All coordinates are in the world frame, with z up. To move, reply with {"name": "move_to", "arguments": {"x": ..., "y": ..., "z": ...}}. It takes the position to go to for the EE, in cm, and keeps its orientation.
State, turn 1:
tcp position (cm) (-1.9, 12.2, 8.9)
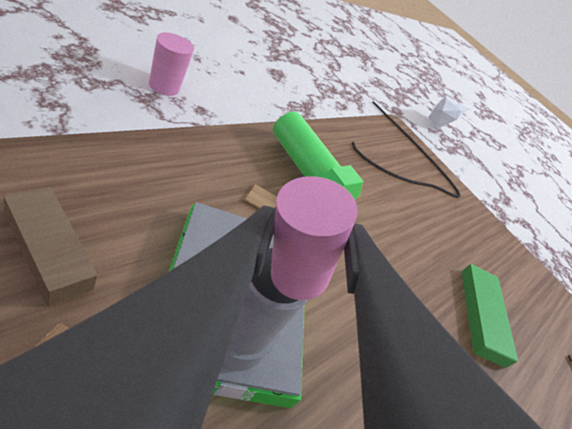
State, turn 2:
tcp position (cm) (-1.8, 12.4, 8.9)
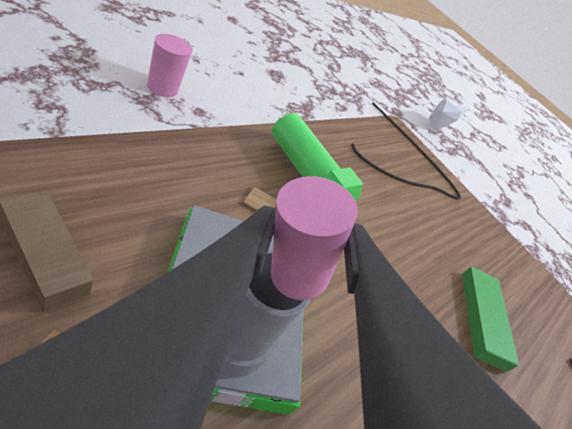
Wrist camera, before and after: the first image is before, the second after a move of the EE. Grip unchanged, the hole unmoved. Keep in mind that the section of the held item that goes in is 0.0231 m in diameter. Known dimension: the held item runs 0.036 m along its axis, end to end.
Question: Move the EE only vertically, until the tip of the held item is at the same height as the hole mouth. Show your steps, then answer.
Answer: Now at (-1.8, 12.4, 8.9)
Move by (0.0, 0.0, -0.7)
x: -1.8 + 0.0 = -1.8
y: 12.4 + 0.0 = 12.4
z: 8.9 - 0.7 = 8.2
=> {"name": "move_to", "arguments": {"x": -1.8, "y": 12.4, "z": 8.2}}

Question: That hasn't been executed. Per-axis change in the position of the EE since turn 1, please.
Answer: (0.1, 0.2, 0.0)
